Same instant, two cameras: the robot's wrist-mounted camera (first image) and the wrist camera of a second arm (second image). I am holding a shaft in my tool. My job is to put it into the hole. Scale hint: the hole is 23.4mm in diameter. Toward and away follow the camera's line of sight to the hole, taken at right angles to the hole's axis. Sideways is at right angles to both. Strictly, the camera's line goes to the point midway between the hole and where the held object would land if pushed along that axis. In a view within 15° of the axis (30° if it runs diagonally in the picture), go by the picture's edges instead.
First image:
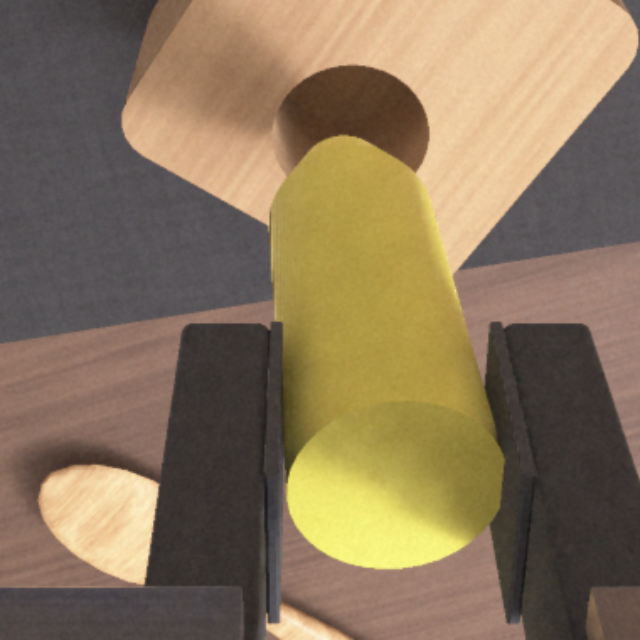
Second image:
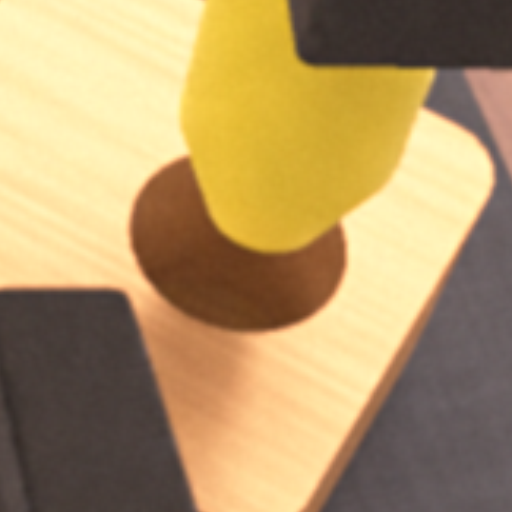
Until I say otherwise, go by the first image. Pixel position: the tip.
(342, 173)

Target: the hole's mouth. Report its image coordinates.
(350, 137)

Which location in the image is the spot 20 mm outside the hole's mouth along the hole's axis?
(355, 205)

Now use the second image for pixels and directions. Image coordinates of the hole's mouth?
(237, 238)

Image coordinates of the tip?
(265, 204)

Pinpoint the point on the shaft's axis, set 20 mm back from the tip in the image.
(303, 82)

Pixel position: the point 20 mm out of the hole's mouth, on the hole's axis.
(272, 132)

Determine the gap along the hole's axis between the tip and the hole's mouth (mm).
9.0 mm

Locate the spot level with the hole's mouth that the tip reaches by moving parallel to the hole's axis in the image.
(249, 250)

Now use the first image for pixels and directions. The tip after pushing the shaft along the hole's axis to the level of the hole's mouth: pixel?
(340, 143)

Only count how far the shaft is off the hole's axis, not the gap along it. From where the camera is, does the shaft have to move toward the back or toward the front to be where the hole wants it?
front

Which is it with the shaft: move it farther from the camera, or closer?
Move it closer to the camera, 1.0 mm.

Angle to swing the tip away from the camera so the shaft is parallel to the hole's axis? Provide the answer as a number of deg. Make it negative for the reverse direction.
1

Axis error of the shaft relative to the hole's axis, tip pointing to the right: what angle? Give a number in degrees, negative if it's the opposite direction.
-3

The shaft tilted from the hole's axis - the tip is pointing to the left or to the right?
left

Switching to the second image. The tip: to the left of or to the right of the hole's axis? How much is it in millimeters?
right, 1.6 mm

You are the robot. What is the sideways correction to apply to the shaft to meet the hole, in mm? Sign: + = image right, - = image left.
-1.6 mm
